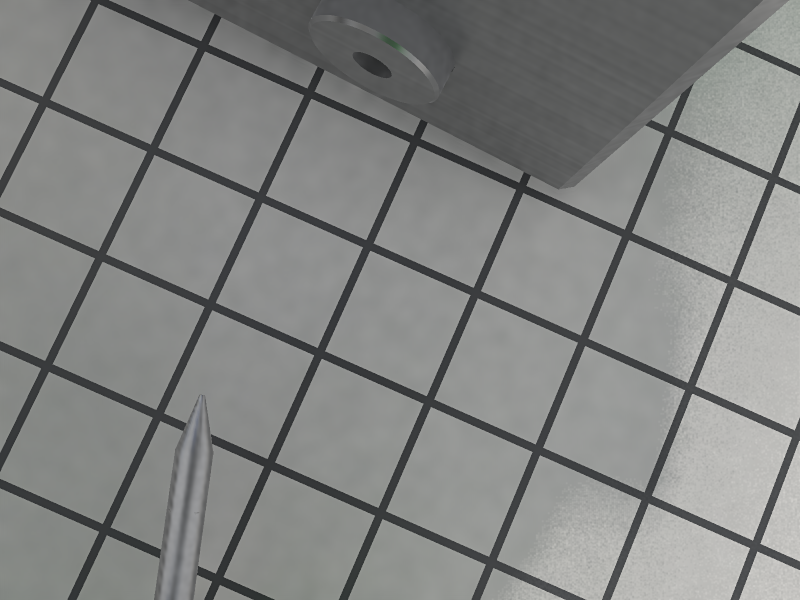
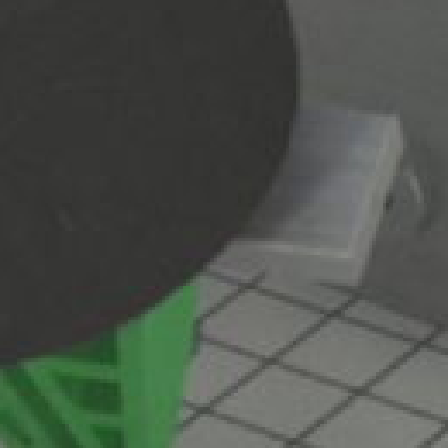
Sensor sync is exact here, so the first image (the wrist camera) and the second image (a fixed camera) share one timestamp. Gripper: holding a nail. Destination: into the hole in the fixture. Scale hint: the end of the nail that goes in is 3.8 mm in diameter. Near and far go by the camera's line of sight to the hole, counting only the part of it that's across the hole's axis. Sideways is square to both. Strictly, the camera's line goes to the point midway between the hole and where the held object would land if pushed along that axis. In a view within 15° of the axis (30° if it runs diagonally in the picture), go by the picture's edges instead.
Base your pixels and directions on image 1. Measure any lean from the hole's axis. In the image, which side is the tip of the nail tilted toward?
Left
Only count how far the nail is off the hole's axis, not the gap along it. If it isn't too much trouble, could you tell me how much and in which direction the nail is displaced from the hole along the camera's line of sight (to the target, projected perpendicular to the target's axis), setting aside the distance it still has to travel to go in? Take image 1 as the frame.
2.3 mm away from the camera
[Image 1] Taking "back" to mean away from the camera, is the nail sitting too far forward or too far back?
too far back
